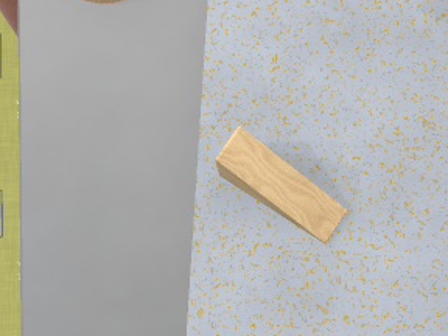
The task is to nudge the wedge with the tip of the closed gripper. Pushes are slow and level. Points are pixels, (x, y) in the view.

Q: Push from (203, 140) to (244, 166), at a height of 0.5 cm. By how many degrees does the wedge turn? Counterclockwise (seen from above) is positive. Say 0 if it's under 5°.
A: 0
